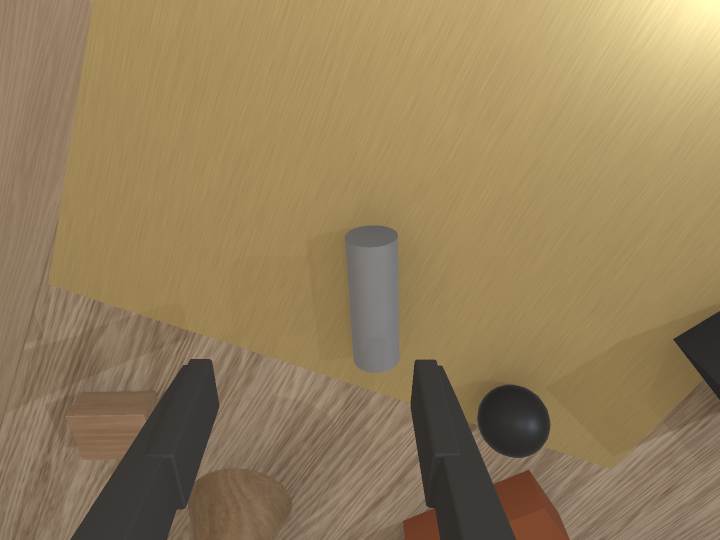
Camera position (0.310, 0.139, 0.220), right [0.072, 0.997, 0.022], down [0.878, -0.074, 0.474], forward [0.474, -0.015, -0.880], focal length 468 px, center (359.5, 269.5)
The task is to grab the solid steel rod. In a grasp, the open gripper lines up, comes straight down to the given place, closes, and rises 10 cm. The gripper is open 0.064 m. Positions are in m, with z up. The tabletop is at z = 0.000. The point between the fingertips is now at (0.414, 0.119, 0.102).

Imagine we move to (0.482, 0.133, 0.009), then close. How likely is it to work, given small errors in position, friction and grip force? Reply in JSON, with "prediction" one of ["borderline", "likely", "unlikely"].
{"prediction": "likely"}

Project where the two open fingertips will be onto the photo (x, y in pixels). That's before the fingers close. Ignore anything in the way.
(306, 359) and (418, 359)
